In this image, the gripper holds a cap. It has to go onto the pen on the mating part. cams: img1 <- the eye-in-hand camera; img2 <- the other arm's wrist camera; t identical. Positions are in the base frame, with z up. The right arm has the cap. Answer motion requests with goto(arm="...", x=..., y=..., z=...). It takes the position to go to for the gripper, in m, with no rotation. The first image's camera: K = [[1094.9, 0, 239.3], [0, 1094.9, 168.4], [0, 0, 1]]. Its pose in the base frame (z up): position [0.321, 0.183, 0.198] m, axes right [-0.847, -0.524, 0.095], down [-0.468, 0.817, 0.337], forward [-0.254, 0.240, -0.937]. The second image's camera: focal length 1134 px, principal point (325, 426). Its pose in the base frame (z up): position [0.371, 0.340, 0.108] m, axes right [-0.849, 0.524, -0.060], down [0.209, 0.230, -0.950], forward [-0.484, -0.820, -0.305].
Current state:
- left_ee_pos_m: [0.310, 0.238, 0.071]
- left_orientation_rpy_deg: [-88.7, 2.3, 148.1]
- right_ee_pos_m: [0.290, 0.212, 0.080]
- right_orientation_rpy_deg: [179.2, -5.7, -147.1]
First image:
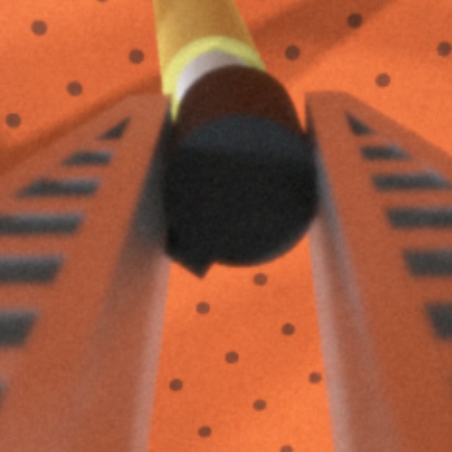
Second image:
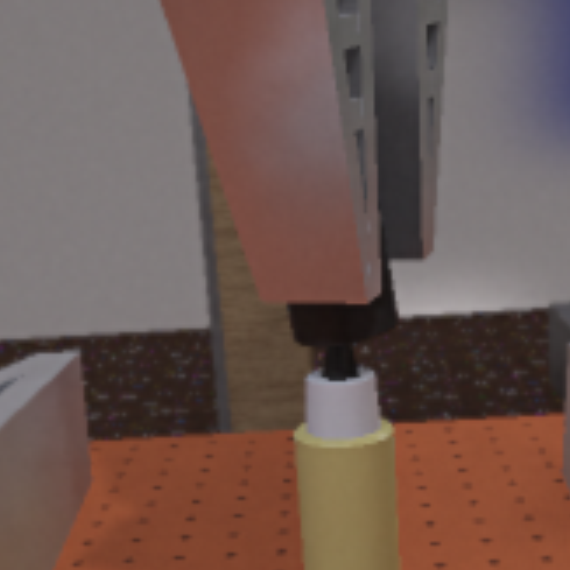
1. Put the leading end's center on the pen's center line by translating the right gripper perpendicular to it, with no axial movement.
goto(arm="right", x=0.291, y=0.212, z=0.080)
